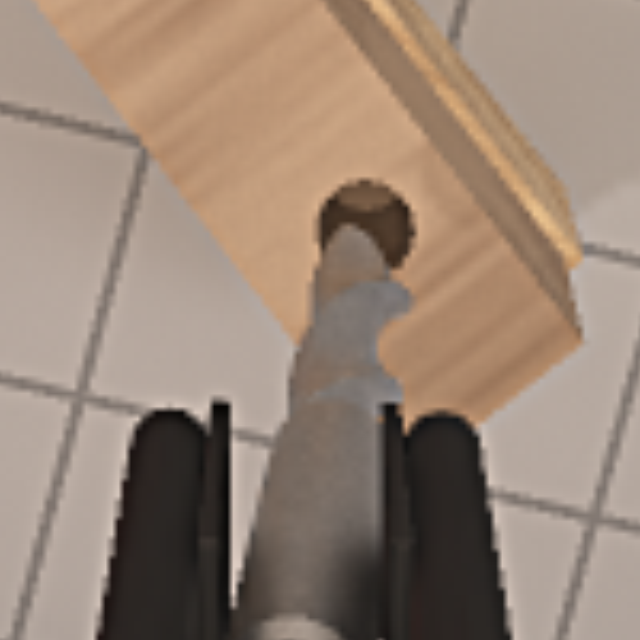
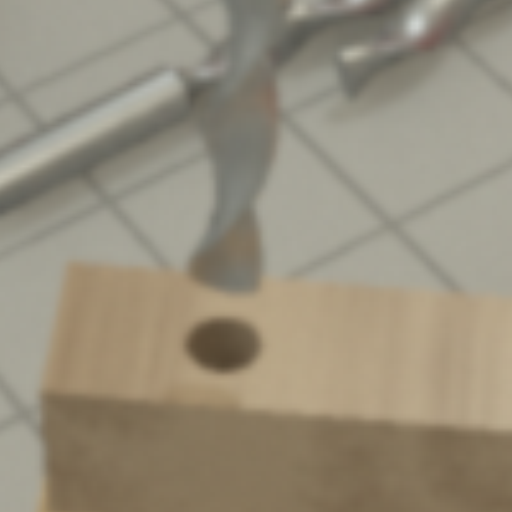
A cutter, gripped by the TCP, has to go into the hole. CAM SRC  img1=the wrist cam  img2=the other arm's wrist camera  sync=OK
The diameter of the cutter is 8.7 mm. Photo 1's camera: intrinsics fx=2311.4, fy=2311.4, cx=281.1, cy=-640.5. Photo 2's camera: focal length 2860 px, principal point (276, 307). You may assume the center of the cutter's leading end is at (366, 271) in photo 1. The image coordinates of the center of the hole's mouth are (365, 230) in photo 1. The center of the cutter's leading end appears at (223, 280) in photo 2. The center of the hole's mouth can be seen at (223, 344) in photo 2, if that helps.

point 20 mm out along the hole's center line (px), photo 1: (365, 312)
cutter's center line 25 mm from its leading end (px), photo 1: (348, 371)
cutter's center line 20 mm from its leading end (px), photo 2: (237, 150)
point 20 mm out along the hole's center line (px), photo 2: (223, 220)
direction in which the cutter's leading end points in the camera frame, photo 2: [-0.09, 0.69, 0.72]
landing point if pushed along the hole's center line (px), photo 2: (223, 345)
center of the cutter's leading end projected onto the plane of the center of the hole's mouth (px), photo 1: (366, 229)
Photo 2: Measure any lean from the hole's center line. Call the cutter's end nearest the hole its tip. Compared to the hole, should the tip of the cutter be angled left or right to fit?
Right.
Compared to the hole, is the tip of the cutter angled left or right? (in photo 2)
Left.
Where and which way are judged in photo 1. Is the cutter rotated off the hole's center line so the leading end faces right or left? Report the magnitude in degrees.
3° right
